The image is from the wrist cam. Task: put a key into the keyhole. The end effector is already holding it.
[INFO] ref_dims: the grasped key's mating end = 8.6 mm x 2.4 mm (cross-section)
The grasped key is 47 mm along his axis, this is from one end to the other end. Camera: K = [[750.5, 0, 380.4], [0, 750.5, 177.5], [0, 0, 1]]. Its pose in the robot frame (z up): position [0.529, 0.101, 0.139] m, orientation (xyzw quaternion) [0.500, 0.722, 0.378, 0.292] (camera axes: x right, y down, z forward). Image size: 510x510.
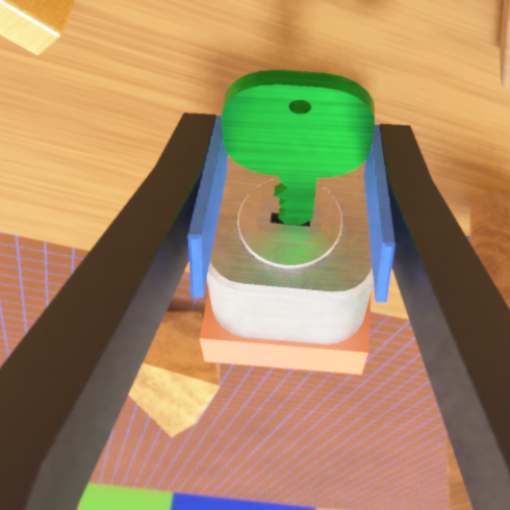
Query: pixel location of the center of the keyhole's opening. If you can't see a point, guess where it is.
(290, 219)

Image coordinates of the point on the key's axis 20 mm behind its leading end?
(296, 169)

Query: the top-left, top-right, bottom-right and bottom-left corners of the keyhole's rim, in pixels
(271, 212), (311, 216), (309, 226), (269, 223)

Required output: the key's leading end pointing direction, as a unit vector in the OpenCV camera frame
[-0.13, 0.55, 0.82]

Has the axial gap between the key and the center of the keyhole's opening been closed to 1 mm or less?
Yes

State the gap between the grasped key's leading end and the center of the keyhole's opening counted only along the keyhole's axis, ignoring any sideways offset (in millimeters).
0.2

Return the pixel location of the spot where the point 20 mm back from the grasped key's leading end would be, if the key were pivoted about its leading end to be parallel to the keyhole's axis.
(295, 171)

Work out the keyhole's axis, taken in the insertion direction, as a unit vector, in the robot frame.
[0.98, 0.21, 0.00]

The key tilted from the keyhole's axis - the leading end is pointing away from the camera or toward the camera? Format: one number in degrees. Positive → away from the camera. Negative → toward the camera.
-1

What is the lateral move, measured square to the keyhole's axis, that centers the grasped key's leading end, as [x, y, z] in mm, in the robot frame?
[0.1, -0.5, -0.3]

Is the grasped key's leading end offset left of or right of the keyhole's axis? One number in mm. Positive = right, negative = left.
0.5

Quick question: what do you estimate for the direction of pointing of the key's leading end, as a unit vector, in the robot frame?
[0.98, 0.21, 0.02]

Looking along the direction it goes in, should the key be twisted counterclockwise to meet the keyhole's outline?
No.

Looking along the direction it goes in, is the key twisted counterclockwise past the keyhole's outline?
Yes.

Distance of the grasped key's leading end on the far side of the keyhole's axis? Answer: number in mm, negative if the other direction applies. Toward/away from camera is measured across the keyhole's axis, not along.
-0.3
